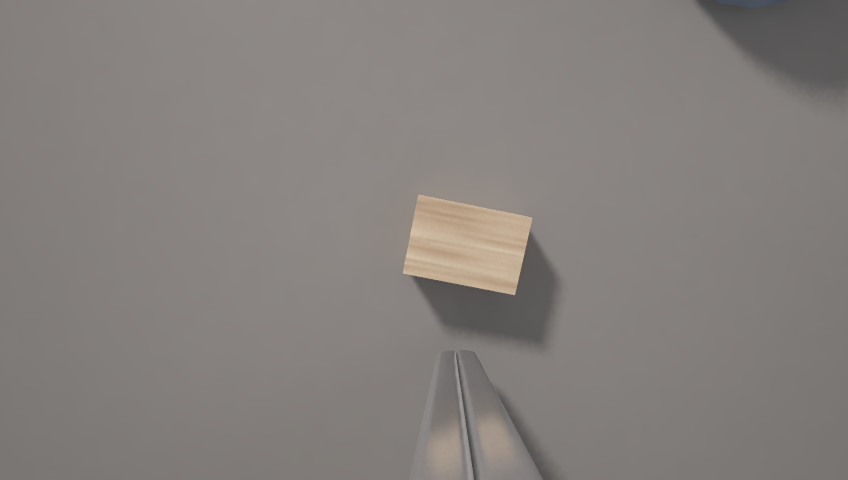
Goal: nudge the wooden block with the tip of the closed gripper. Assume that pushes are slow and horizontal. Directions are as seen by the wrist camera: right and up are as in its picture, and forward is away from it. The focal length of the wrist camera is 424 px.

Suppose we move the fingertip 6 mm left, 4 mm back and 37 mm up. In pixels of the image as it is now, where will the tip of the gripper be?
(437, 235)

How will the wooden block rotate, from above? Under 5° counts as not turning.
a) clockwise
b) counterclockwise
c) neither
a
